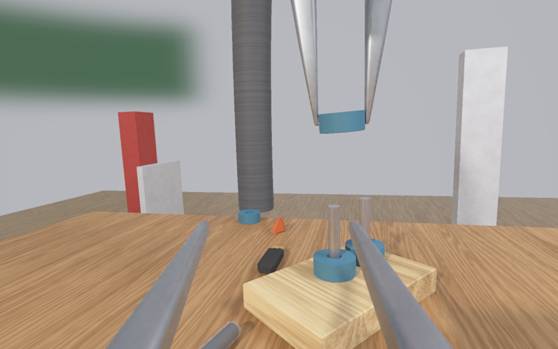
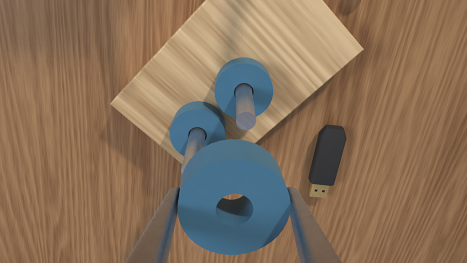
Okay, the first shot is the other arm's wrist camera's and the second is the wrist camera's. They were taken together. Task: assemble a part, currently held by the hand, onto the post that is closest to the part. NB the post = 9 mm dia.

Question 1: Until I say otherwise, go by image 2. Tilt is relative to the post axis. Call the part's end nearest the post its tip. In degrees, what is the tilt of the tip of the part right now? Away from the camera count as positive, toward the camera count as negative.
+2°
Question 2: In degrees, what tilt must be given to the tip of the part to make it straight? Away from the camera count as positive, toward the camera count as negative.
-2°
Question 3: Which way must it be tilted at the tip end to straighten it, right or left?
right
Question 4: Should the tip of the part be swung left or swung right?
It should be swung right.
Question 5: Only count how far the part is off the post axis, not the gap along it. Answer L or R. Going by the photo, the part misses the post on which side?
L
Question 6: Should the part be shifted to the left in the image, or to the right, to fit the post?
It should be shifted to the right.
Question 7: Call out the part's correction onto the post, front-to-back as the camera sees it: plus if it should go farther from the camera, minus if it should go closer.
+2.0 mm
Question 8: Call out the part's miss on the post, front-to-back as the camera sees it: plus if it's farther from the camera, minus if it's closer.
-2.0 mm
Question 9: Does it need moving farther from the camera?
Yes.
